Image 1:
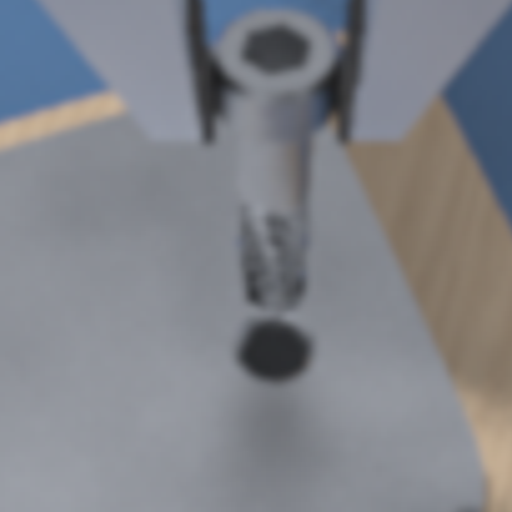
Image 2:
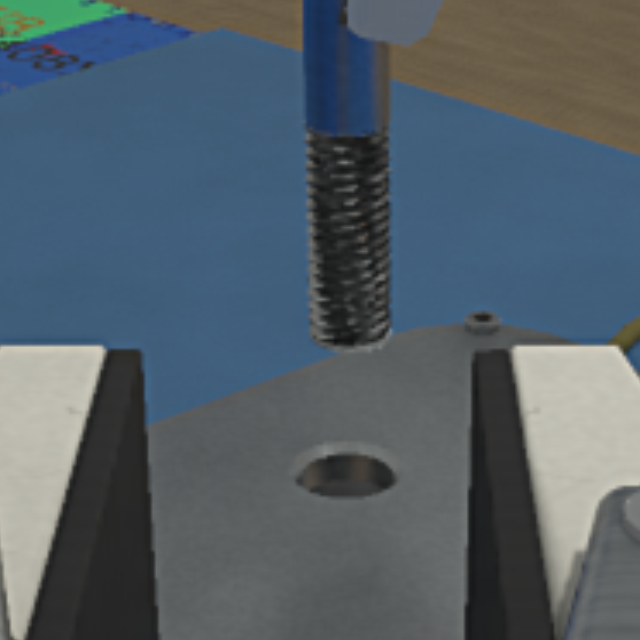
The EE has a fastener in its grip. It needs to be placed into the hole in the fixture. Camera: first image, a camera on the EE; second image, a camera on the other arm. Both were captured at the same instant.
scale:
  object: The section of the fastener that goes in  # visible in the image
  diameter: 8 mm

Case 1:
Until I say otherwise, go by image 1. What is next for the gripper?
It's lined up and straight, so guide it straight in.
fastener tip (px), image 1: [273, 289]
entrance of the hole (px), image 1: [275, 346]
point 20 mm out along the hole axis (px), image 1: [274, 263]
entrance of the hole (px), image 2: [346, 469]
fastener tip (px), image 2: [350, 335]
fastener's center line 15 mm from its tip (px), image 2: [348, 190]
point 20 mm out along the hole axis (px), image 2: [344, 287]
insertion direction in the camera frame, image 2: [0.01, 0.92, 0.39]
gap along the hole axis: 14.9 mm
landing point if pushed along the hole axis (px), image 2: [351, 469]
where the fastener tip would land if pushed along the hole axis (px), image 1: [273, 348]
